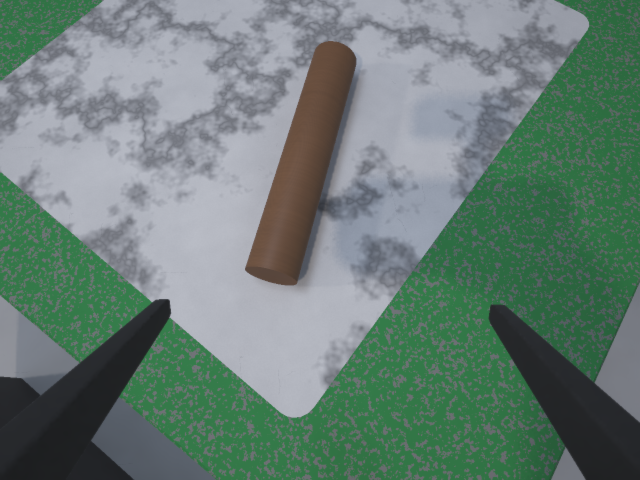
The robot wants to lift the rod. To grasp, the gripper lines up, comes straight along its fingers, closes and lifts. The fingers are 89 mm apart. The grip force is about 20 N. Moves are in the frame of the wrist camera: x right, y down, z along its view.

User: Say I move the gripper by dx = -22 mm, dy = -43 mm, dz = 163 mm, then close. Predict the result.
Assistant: It's held firmly, and lifts cleanly.

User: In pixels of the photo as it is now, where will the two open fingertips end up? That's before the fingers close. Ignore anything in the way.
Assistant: (224, 204) and (357, 205)

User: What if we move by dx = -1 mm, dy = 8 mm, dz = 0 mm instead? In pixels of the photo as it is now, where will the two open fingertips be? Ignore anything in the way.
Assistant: (166, 336) and (485, 342)

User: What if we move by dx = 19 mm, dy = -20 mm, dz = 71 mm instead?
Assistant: (268, 236) and (468, 239)

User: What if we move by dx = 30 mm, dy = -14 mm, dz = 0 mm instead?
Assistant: (278, 255) and (599, 260)
